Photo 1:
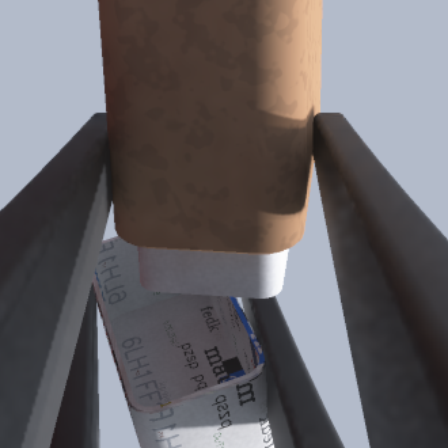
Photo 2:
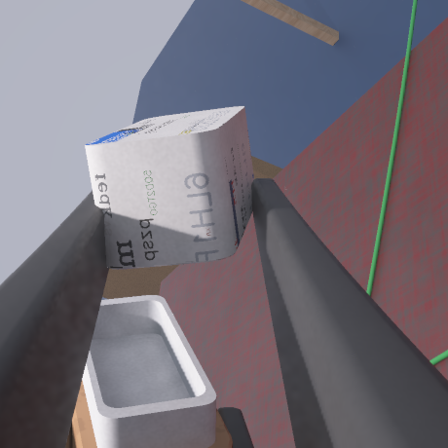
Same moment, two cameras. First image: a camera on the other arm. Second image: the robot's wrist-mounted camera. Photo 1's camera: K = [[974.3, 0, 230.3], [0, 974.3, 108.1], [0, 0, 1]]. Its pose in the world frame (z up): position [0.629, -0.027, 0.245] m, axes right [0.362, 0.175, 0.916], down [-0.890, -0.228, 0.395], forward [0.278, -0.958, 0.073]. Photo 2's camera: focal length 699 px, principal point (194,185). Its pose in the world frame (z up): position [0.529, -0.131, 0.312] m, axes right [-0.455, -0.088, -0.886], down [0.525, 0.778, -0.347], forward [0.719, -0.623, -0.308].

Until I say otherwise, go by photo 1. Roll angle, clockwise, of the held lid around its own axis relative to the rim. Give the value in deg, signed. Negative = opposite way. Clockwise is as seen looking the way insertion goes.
25
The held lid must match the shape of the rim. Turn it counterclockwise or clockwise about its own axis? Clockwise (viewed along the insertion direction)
Counterclockwise
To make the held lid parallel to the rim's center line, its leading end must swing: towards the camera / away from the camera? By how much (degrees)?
Away, 6 degrees
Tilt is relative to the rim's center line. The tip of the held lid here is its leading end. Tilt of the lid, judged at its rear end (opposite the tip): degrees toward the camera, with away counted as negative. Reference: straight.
-6°
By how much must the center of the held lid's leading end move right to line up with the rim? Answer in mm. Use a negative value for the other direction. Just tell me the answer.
12.1
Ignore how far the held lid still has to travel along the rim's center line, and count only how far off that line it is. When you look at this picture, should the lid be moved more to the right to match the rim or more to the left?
right
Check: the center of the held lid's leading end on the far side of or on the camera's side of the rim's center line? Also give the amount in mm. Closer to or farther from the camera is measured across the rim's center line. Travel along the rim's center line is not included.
Far side, 8.6 mm
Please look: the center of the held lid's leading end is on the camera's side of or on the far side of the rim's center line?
Far side
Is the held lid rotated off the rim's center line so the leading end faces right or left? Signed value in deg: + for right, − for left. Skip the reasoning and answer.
-8
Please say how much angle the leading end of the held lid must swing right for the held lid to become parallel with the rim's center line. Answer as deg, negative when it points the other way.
8
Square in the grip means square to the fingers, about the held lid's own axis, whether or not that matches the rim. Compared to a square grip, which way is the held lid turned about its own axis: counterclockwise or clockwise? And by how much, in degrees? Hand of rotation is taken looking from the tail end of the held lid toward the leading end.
Clockwise, 10 degrees
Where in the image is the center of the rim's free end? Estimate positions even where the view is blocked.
(229,216)
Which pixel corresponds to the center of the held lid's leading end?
(167,302)
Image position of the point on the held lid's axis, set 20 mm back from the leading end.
(185,376)
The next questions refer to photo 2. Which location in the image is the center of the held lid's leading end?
(190,229)
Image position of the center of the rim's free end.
(136,346)
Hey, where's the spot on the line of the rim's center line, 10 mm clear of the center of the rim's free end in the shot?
(135,303)
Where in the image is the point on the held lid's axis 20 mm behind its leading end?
(177,138)
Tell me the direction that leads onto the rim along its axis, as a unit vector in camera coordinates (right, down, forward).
[-0.01, 0.96, 0.27]
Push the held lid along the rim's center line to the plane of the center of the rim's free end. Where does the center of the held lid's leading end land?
(190,325)
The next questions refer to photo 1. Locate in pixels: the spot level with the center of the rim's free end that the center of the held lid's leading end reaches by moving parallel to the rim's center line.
(161,195)
